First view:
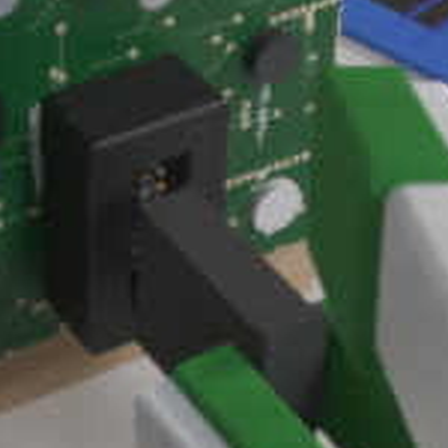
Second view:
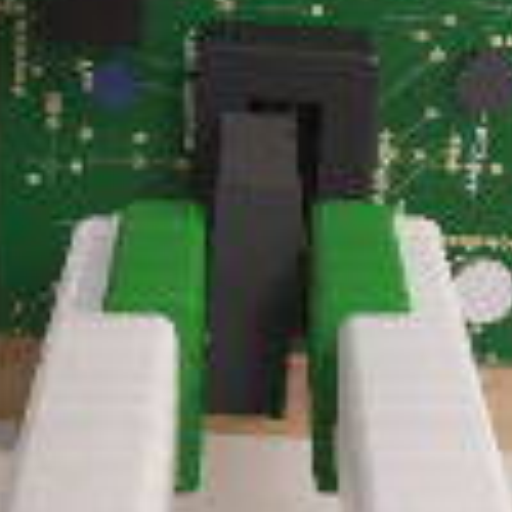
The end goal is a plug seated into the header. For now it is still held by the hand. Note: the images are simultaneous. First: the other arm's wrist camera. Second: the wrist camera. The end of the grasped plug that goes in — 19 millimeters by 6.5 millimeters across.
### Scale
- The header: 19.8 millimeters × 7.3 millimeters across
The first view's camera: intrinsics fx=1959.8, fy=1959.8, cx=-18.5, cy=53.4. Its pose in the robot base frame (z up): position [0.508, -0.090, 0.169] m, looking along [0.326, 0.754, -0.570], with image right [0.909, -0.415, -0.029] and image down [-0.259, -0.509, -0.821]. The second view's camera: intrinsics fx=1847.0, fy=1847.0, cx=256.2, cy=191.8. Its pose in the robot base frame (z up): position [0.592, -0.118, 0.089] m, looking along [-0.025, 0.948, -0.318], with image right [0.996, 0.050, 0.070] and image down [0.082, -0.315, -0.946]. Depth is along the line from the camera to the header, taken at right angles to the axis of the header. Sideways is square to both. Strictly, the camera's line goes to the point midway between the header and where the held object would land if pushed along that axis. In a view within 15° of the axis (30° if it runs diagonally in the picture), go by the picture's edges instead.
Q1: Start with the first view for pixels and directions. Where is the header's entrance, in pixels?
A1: [159, 233]
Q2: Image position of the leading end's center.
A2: [161, 263]
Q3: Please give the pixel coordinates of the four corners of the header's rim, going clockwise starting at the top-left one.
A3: [132, 171], [191, 150], [185, 291], [129, 312]
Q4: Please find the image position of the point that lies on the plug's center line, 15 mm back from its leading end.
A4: [241, 349]
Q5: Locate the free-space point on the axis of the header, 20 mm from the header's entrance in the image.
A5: [264, 345]
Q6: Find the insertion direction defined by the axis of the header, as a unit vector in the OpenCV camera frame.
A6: [-0.46, -0.50, 0.74]
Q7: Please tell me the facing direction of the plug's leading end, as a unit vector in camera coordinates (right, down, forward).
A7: [-0.46, -0.50, 0.74]
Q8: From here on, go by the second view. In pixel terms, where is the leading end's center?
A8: [252, 209]
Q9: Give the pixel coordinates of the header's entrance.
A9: [278, 198]
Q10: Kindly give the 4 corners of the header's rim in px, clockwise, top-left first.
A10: [247, 97], [323, 102], [307, 295], [234, 290]
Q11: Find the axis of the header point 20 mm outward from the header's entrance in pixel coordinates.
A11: [280, 272]
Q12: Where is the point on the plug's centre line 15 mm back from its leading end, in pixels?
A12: [251, 266]
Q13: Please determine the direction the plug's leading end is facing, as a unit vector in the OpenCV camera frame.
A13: [0.00, -0.32, 0.95]
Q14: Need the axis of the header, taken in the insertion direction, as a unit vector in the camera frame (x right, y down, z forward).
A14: [0.00, -0.32, 0.95]
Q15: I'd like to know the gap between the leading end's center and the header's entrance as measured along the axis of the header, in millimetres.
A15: 5 mm
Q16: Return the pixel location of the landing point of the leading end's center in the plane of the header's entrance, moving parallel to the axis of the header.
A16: [252, 194]
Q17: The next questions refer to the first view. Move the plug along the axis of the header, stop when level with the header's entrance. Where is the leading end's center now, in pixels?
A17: [139, 239]
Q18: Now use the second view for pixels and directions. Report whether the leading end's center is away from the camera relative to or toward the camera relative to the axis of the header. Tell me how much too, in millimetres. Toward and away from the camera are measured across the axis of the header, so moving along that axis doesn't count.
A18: 0 mm
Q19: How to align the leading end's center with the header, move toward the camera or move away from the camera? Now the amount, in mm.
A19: 0 mm
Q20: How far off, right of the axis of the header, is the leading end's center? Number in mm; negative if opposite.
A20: -3
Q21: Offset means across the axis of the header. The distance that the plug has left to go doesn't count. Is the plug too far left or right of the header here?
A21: left
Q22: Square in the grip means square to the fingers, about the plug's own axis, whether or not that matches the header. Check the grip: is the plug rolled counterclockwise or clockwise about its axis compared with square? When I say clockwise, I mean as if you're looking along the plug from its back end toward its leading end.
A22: Clockwise
